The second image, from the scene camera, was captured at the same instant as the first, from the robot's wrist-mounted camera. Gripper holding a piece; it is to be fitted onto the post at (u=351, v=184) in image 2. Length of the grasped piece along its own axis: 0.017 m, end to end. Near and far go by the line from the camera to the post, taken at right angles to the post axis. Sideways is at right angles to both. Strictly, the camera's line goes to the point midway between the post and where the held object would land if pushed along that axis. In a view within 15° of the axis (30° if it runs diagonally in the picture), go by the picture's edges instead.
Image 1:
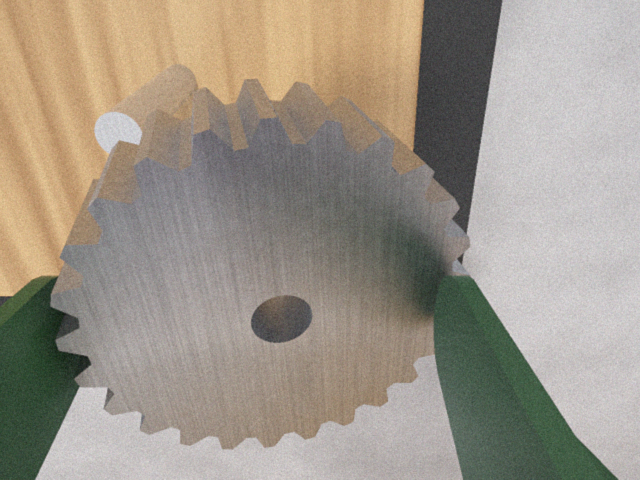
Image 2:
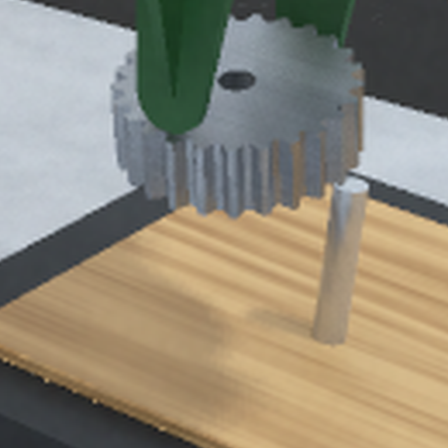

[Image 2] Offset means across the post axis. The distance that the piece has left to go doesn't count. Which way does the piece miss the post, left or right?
left

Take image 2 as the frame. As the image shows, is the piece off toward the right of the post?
No

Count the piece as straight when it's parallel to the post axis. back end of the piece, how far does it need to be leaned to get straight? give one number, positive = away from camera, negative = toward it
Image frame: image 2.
+11°

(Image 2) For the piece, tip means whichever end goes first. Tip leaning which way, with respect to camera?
Away from the camera.

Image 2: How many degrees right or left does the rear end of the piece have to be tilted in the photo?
7° right.

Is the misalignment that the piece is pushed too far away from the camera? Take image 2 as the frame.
No

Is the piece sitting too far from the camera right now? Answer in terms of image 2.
No

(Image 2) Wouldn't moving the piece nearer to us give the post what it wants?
No
